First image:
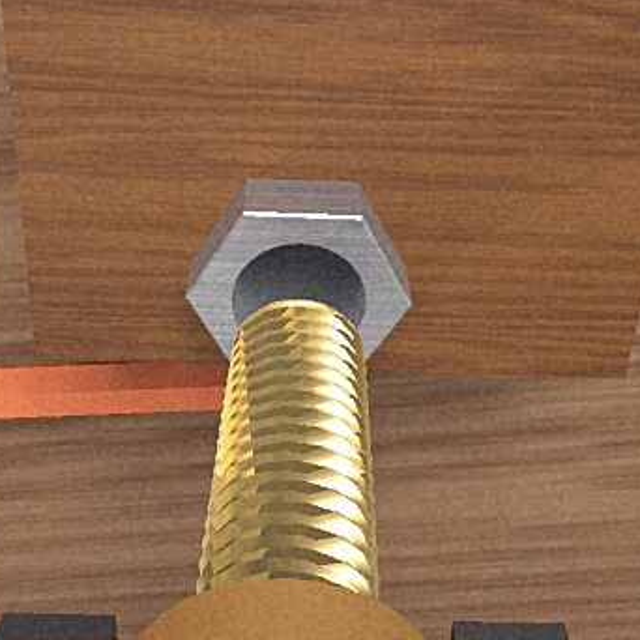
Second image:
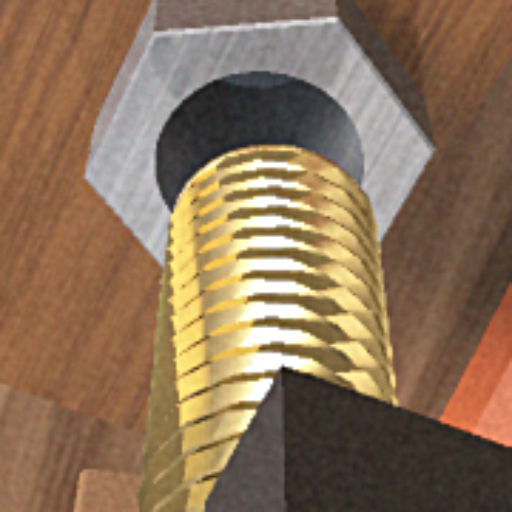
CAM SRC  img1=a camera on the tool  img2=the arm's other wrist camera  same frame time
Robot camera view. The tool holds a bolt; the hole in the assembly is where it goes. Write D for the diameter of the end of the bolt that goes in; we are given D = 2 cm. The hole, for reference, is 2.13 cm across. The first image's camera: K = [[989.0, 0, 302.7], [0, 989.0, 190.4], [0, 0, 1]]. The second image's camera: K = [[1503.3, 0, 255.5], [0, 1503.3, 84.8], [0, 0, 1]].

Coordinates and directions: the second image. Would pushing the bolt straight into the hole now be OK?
No. Move the bolt 1.2 mm to the left and 0.6 mm nearer to the camera. Then guide it straight in.

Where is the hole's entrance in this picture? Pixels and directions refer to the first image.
(298, 302)

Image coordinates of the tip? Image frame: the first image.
(298, 352)

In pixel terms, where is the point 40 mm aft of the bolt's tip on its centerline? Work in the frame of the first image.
(289, 563)

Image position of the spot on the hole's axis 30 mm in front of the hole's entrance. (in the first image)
(297, 427)

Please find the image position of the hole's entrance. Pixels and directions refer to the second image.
(259, 165)

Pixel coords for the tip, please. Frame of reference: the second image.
(272, 230)

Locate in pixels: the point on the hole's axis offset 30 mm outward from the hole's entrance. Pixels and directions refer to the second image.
(259, 342)

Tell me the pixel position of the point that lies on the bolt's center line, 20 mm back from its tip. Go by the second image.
(272, 361)

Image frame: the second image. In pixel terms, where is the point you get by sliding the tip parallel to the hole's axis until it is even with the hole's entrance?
(271, 170)

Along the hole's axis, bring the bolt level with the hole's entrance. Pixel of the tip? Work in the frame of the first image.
(298, 309)
